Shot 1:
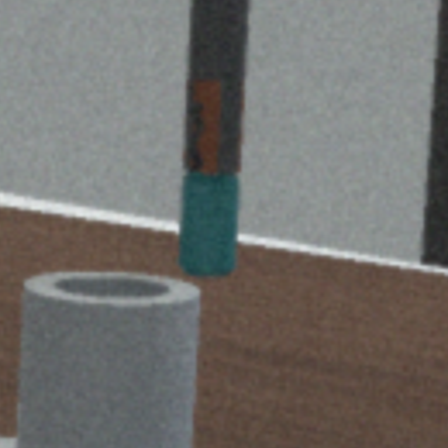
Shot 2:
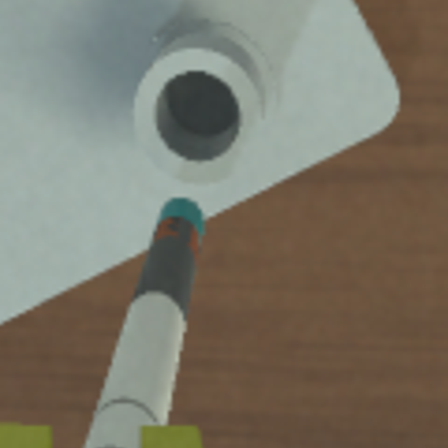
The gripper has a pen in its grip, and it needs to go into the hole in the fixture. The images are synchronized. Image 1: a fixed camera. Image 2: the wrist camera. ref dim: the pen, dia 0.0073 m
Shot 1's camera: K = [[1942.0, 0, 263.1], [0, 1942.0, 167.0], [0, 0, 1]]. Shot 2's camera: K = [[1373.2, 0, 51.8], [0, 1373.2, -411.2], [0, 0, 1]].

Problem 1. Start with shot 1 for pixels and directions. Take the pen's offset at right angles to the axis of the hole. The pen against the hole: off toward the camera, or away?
away
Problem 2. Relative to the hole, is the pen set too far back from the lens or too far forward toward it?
Too far back from the lens, 12 mm.
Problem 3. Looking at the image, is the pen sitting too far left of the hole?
No
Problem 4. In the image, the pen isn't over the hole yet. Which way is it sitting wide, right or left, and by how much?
Right, 11 mm
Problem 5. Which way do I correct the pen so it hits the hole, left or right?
left
